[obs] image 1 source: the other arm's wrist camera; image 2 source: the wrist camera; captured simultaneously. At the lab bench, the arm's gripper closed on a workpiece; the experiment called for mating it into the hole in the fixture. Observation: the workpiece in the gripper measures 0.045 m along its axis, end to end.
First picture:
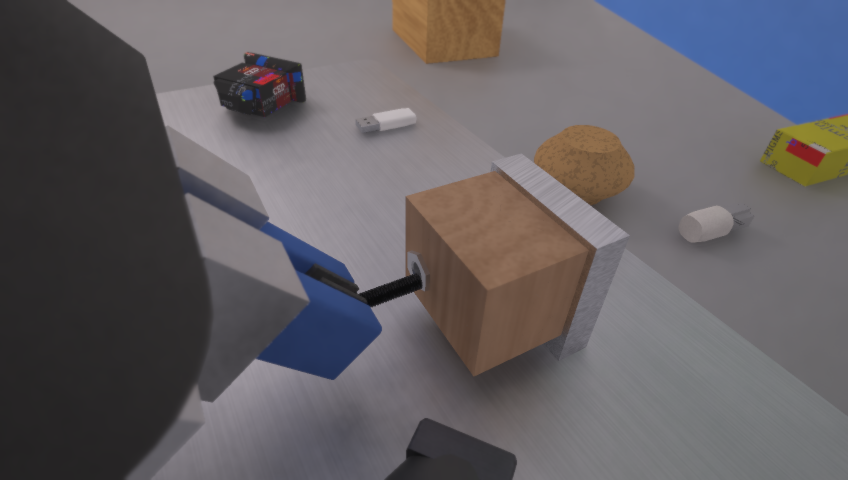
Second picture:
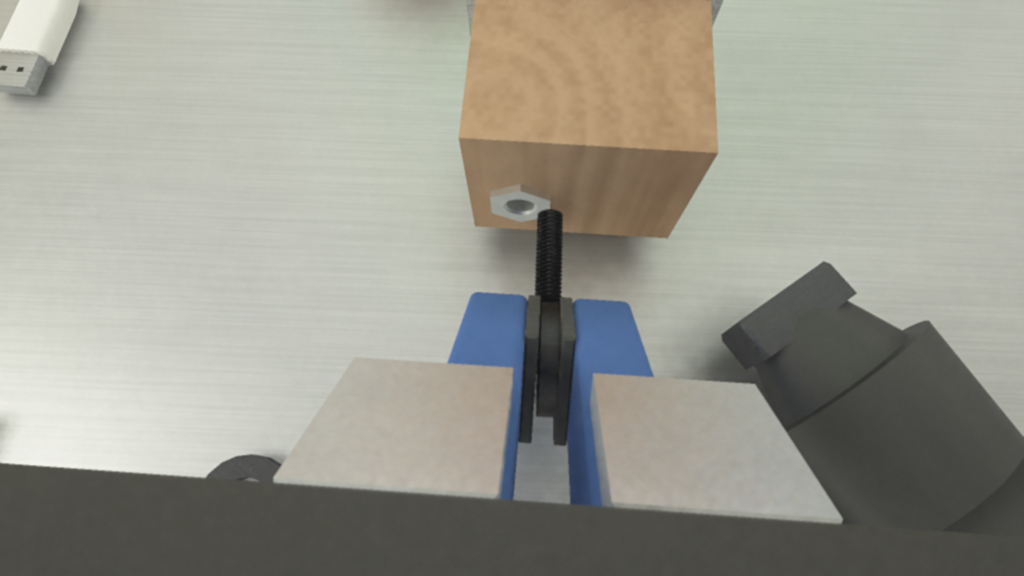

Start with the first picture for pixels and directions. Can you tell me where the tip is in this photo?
(418, 280)
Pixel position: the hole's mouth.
(416, 271)
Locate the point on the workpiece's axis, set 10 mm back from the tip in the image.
(392, 290)
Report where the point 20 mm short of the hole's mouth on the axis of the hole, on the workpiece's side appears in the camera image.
(364, 289)
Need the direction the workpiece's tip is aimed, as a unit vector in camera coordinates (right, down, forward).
[0.86, -0.28, 0.43]
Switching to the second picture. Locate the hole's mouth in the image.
(520, 207)
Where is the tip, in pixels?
(550, 214)
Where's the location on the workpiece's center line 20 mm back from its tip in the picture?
(548, 298)
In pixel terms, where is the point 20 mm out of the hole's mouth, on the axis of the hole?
(514, 289)
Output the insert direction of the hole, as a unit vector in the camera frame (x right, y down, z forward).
[0.07, -0.94, 0.32]
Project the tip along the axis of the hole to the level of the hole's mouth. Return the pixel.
(550, 203)
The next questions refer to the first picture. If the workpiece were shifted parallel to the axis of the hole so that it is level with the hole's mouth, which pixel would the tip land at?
(425, 278)
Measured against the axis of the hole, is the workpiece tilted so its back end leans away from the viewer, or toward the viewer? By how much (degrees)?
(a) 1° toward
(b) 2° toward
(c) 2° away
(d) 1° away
b
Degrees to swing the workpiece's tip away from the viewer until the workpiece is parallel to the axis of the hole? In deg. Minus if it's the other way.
-2
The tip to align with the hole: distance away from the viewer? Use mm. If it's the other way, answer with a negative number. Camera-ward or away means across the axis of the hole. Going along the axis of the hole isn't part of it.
6.6
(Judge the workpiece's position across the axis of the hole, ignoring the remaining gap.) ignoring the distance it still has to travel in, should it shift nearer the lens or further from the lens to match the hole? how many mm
further from the lens, 6.6 mm
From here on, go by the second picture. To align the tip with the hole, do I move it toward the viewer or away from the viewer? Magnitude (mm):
2.7 mm away
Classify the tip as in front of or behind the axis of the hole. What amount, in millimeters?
2.7 mm in front
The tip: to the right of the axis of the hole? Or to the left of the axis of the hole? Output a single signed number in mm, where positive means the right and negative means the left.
6.9
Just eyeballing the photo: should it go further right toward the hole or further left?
It should go further left.
